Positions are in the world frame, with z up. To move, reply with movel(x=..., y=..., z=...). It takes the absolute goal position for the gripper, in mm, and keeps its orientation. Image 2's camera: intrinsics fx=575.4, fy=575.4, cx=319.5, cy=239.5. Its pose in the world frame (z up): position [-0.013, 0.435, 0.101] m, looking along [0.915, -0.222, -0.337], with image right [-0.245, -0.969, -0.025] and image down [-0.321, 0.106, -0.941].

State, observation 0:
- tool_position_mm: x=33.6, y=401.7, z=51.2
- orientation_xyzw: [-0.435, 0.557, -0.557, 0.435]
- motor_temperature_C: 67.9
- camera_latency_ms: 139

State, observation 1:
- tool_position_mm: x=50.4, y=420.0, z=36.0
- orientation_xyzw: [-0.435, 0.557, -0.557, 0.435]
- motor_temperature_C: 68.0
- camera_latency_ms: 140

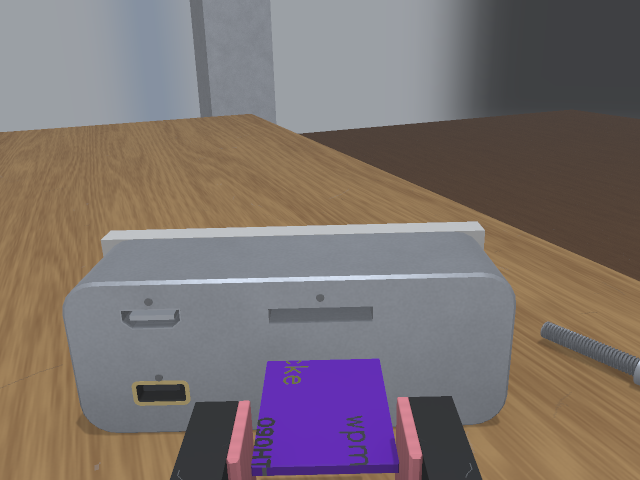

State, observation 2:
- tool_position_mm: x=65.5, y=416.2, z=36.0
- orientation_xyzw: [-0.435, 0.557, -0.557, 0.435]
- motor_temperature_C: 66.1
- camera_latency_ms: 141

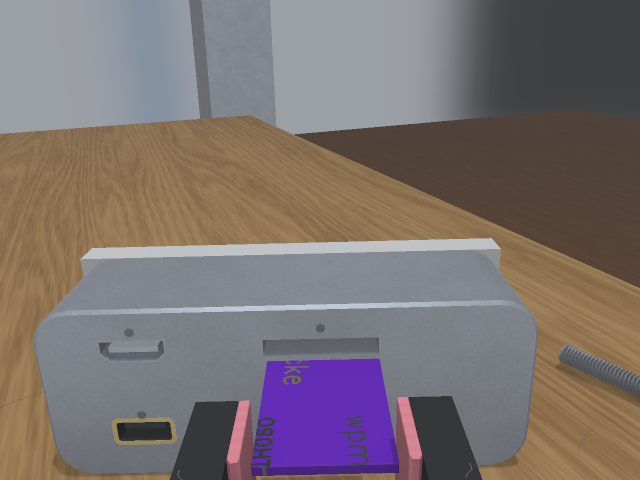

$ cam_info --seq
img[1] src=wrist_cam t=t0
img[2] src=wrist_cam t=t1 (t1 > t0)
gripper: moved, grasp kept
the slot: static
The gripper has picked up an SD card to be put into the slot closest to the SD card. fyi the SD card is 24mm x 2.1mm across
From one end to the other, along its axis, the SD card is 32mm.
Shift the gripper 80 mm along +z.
movel(x=65.5, y=416.2, z=116.0)
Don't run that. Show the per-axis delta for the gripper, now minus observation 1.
x=15.1, y=-3.8, z=0.0
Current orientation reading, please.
[-0.435, 0.557, -0.557, 0.435]
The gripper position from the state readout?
x=65.5, y=416.2, z=36.0
